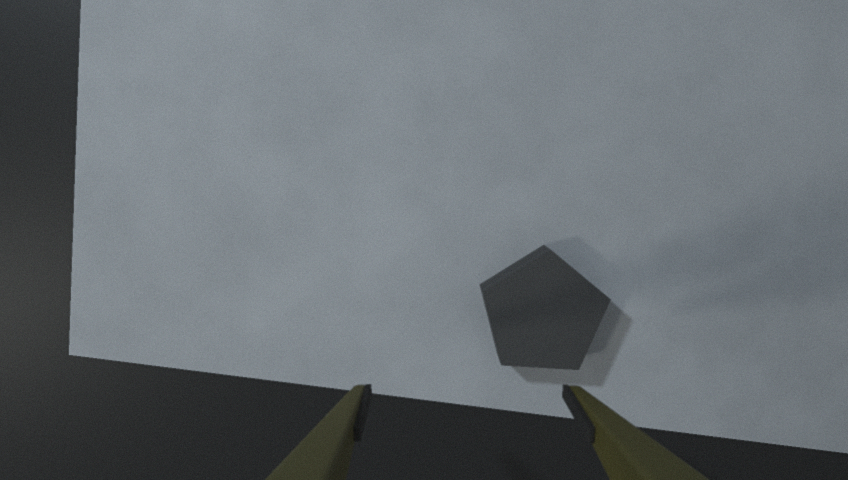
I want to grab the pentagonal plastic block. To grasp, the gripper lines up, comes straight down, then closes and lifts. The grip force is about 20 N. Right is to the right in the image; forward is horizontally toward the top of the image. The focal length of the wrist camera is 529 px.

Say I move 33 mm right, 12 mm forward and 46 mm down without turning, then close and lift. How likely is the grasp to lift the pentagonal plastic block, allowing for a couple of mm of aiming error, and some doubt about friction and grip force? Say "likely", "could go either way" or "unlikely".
likely

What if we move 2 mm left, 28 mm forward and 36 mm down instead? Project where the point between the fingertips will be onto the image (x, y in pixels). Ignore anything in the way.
(454, 280)

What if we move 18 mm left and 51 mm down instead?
(414, 338)
